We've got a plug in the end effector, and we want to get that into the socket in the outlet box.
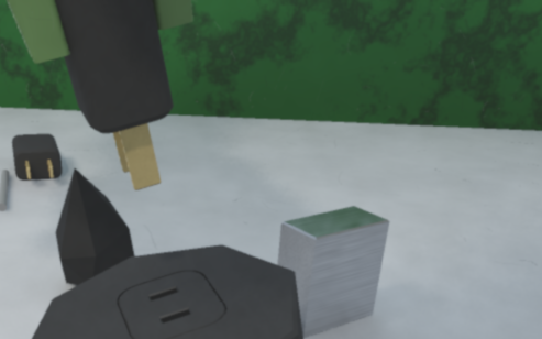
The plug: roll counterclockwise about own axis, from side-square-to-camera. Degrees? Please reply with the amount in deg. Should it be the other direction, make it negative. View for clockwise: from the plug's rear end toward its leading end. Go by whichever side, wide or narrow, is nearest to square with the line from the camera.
+8
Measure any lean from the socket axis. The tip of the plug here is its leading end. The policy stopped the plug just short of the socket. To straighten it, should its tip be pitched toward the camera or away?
Its tip should be pitched toward the camera.
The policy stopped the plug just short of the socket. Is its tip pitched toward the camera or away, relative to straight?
Its tip is pitched away from the camera.
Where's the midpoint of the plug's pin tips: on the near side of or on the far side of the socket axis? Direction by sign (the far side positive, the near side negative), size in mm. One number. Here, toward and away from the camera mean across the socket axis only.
0
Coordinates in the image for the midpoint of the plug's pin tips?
(141,177)
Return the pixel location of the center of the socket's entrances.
(169,304)
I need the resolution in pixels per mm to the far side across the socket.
1.9
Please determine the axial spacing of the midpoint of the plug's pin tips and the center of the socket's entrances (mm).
35 mm
